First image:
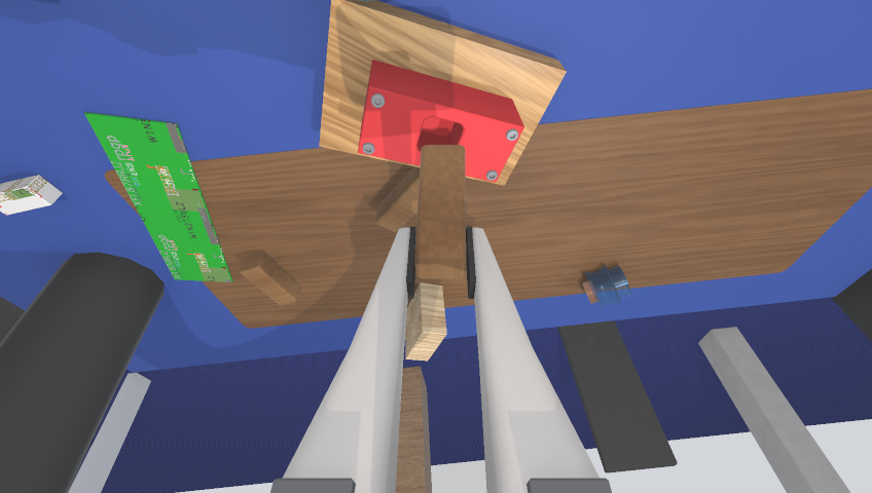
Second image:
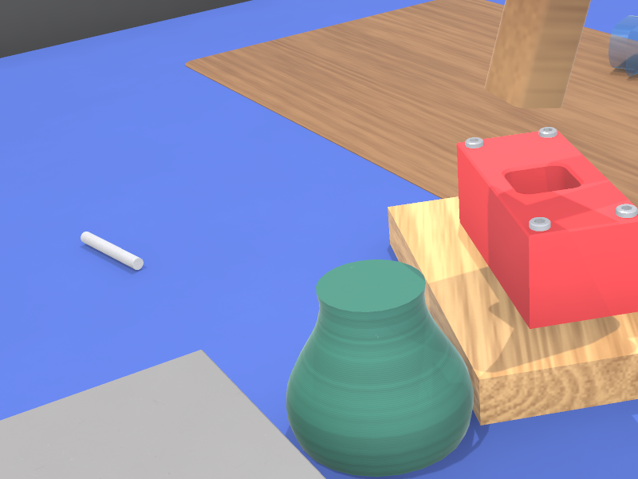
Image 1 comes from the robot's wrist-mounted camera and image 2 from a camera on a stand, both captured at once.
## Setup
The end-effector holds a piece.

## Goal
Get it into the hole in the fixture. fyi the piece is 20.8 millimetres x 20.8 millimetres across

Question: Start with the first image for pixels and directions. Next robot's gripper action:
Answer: Tilt the piece's back end 7 degrees right and 13 degrees closer to the camera, pivoting on its tip. Turn it 20 degrees clockwise, as seen from its back end. Shift the piece 8.1 mm farther from the camera. Then guide it straight in.
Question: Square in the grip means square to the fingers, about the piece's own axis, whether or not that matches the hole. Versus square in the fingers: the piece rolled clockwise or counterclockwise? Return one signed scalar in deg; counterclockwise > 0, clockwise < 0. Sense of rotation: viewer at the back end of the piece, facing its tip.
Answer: +2
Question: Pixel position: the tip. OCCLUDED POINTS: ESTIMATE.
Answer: (443, 159)
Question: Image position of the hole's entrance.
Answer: (439, 139)
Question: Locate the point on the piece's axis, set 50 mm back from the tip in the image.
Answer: (441, 250)
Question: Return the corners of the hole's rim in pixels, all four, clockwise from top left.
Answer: (426, 116), (465, 126), (452, 159), (415, 151)
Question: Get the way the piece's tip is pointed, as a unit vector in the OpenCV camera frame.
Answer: [0.02, -0.88, 0.47]
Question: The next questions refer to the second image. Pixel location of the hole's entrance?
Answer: (541, 177)
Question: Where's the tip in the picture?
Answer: (522, 97)
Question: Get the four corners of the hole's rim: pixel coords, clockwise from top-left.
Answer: (501, 170), (561, 161), (584, 185), (520, 194)
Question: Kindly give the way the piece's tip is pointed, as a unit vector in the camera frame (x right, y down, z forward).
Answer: [-0.17, 0.90, 0.41]
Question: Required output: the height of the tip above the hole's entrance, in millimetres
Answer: 31.7 mm
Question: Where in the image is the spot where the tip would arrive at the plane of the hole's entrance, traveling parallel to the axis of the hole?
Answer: (523, 183)
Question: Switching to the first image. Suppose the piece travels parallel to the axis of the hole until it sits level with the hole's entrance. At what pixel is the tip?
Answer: (438, 125)
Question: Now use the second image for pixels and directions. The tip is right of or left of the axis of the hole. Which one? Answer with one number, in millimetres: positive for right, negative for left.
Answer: -6.2
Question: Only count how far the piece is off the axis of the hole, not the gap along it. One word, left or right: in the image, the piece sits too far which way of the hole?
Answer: left
